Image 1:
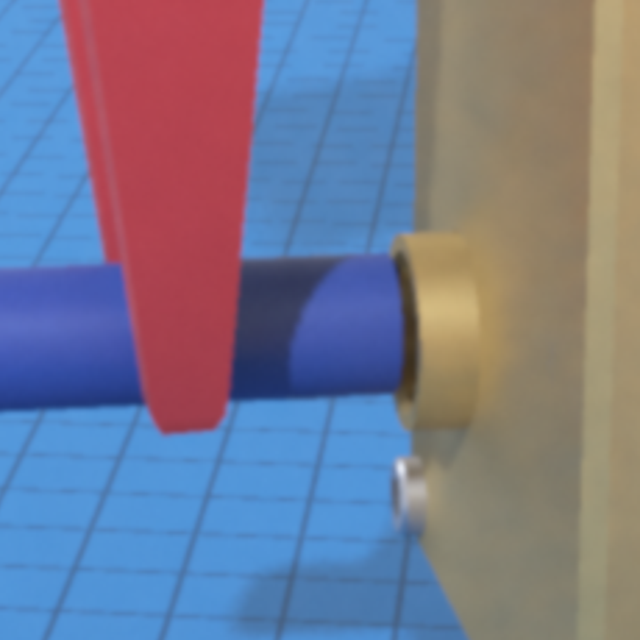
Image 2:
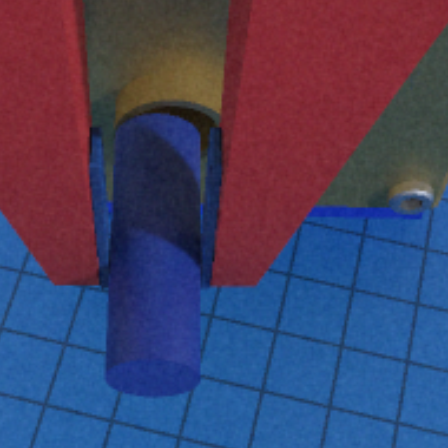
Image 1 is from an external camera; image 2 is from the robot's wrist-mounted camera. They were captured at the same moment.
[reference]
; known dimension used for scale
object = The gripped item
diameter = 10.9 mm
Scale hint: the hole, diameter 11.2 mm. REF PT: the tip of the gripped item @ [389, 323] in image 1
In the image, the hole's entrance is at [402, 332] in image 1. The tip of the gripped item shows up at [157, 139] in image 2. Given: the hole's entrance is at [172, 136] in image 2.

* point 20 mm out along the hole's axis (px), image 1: [139, 343]
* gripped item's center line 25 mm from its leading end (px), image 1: [61, 337]
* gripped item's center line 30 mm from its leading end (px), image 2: [153, 355]
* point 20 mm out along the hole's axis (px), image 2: [170, 273]
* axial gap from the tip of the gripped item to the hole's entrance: 0.7 mm
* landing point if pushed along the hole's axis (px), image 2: [157, 135]
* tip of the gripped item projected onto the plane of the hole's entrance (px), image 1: [397, 323]
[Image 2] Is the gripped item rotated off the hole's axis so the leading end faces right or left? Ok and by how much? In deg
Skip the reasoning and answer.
0°
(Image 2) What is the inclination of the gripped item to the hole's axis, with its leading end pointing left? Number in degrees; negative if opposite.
0
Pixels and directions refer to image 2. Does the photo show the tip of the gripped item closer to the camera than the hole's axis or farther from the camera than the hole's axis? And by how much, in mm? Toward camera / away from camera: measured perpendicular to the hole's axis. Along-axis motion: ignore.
closer, 0.1 mm
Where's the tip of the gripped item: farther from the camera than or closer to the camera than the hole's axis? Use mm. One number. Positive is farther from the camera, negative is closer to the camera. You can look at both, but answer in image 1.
+1.8
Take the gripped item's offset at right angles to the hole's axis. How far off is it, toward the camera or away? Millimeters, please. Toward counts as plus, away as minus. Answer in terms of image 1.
-1.8 mm
